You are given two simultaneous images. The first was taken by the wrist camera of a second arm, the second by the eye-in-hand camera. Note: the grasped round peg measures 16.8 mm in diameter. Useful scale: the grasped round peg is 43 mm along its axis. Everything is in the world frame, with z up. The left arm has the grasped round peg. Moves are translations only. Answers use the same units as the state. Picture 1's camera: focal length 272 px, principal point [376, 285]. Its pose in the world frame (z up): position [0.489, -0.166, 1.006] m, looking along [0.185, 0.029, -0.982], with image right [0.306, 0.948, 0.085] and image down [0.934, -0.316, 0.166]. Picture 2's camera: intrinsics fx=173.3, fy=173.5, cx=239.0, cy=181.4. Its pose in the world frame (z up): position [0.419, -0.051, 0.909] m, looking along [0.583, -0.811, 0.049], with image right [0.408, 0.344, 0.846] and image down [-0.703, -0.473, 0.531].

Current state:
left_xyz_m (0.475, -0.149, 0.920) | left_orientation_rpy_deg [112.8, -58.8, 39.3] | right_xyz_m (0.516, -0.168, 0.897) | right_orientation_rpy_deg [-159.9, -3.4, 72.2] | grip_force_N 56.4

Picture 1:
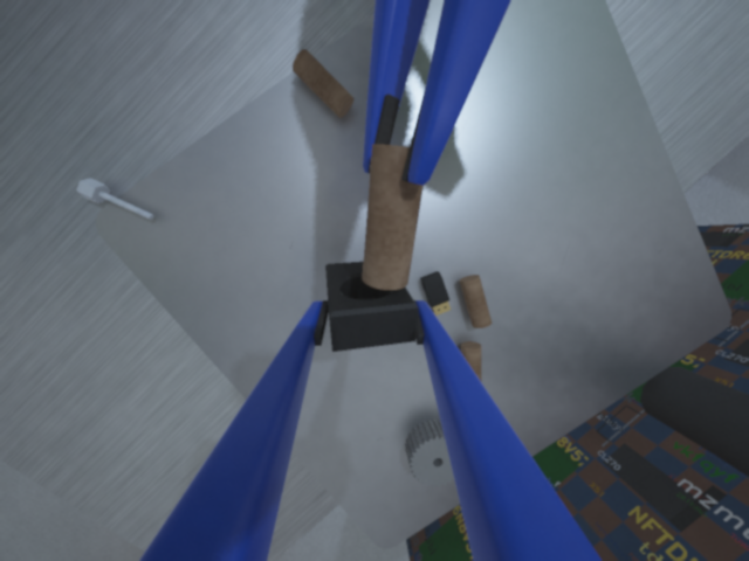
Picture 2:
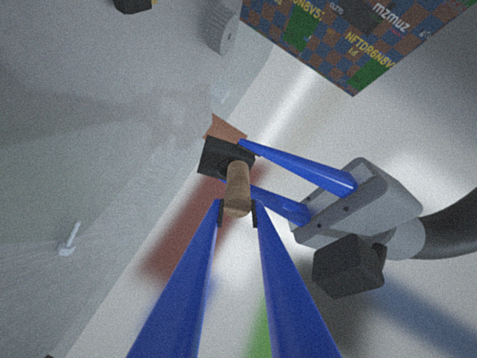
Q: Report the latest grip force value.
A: 56.4 N
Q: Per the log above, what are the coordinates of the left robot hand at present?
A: (0.475, -0.149, 0.920)
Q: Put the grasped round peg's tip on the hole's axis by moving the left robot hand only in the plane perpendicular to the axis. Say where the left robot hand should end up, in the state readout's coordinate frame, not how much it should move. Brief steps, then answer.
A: Now at (0.475, -0.149, 0.920)
Move by (-0.003, -0.006, -0.005)
x: 0.475 - 0.003 = 0.472
y: -0.149 - 0.006 = -0.155
z: 0.920 - 0.005 = 0.915
=> (0.472, -0.155, 0.915)
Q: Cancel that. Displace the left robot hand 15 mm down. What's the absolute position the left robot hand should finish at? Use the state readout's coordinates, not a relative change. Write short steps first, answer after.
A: Now at (0.475, -0.149, 0.920)
Move by (0.000, 0.000, -0.015)
x: 0.475 + 0.000 = 0.475
y: -0.149 + 0.000 = -0.149
z: 0.920 - 0.015 = 0.905
=> (0.475, -0.149, 0.905)
